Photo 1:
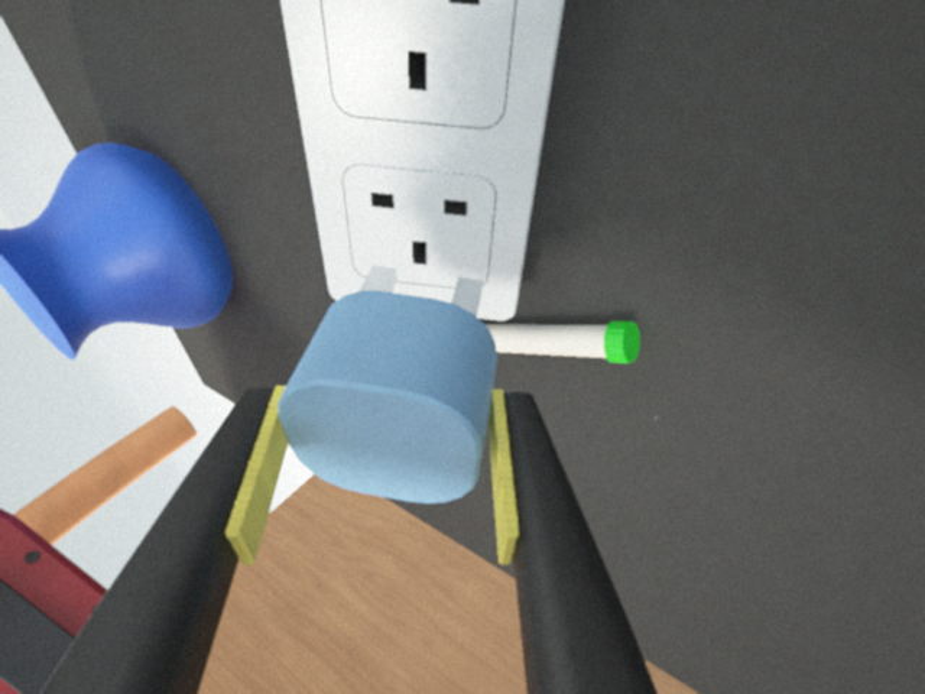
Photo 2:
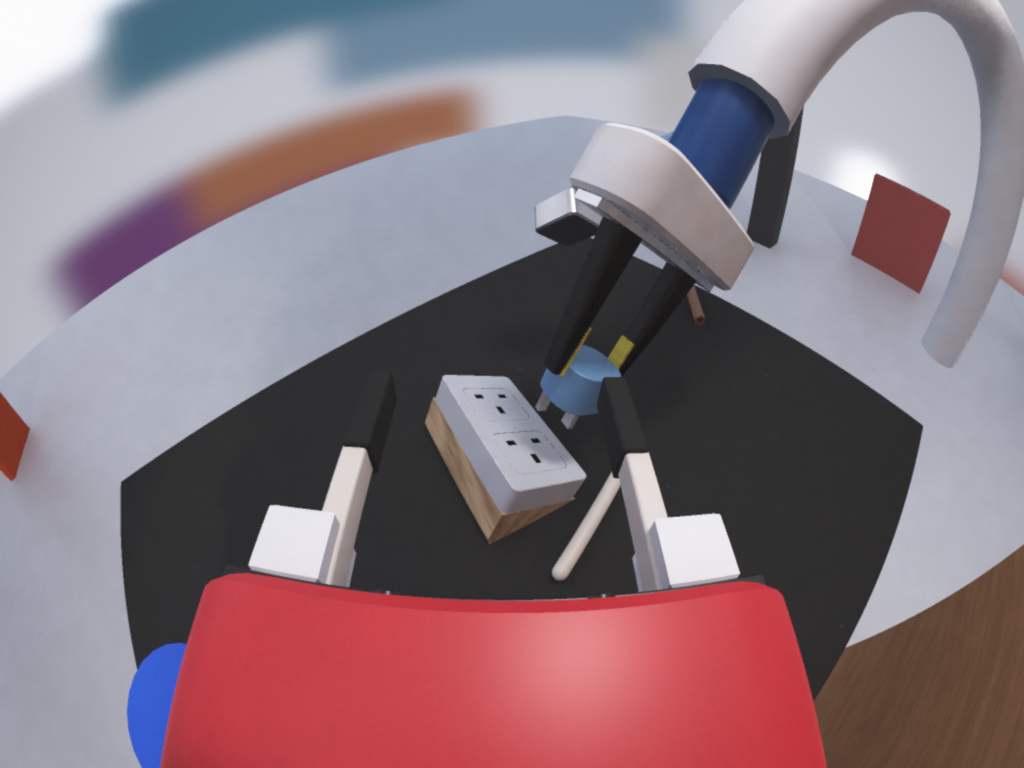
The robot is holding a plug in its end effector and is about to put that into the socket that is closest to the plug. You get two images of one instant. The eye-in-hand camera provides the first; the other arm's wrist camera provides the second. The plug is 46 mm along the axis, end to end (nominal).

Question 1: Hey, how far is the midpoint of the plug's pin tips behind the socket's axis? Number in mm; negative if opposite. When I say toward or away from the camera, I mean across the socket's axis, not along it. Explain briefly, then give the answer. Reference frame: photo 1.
Photo 1: tip at (427, 306), socket at (419, 232)
Photo 2: tip at (560, 417), socket at (530, 450)
Let g be the gap along the axis, d the offset away from photo 1's camera, and s the offset to the right in photo 1
s ≈ 8.4 mm
In photo 1 it looks 17.4 mm out along the axis: 0.53 g + 0.85 d - 0.04 s = 17.4
In photo 2 it looks 28.9 mm out along the axis: 0.82 g - 0.47 d + 0.34 s = 28.9
Solving: g = 32.2 mm, d = 0.8 mm
=> 0.8
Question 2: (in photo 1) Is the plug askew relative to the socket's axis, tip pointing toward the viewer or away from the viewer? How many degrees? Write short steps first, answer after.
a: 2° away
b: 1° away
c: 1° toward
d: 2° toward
Tip at (427, 306)
30 mm back along its center line: (399, 391)
If it were straight, that would be at (406, 389)
The difference has a component of 3.4 px away from the viewer
At about 2.91 px/mm, that's 3.4 / 2.91 = 1.2 mm
Its rear end leans asin(1.2 / 30) = 2° that way, so its tip points toward the viewer
=> d
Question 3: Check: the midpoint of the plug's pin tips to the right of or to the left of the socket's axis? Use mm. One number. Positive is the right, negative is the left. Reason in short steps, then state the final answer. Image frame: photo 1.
Tip at (427, 306), socket at (419, 232)
Gap along the axis ≈ 32.3 mm
Pushed straight in, it lands at (444, 242)
Its miss has a component of 27.2 px to the right
Scale that way ≈ 3.23 px/mm
Offset = 27.2 / 3.23 = 8.4 mm
=> 8.4
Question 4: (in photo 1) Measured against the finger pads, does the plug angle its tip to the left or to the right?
right
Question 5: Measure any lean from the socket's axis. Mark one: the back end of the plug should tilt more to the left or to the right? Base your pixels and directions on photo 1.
right
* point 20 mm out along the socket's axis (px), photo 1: (406, 268)
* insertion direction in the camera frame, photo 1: [0.11, -0.68, 0.73]
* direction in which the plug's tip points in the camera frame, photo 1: [0.16, -0.69, 0.70]
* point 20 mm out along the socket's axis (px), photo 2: (541, 429)
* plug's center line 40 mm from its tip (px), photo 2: (585, 369)
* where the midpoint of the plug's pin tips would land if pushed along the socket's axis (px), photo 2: (541, 452)
